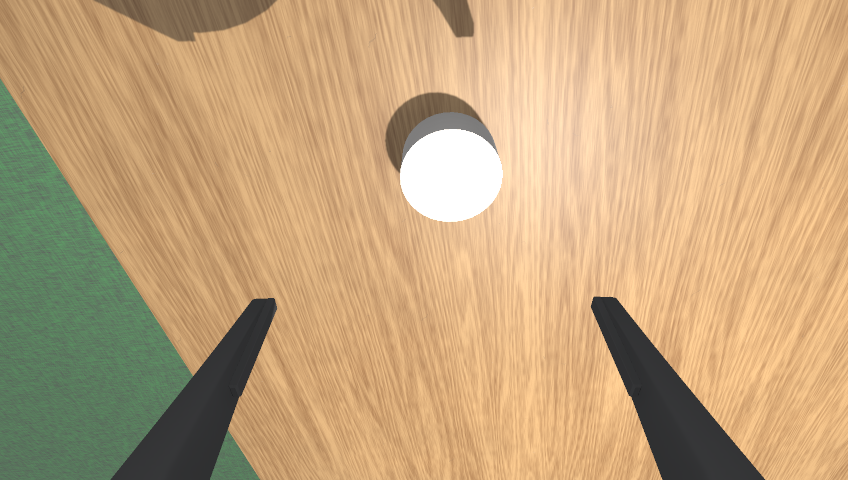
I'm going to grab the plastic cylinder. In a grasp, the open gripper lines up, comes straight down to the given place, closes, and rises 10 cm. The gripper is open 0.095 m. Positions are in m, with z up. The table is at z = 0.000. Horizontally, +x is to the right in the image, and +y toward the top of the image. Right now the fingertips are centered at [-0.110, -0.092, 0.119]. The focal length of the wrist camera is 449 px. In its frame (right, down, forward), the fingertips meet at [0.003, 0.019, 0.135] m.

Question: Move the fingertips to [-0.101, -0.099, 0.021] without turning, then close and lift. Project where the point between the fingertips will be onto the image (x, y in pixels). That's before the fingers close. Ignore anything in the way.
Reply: [448, 176]

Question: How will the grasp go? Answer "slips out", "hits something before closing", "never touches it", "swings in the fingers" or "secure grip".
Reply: secure grip

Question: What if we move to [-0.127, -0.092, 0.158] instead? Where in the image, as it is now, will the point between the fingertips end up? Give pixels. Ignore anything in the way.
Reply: [356, 417]

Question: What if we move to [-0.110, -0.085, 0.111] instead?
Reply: [433, 265]

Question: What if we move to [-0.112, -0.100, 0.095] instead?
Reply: [424, 274]

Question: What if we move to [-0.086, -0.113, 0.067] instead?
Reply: [486, 257]
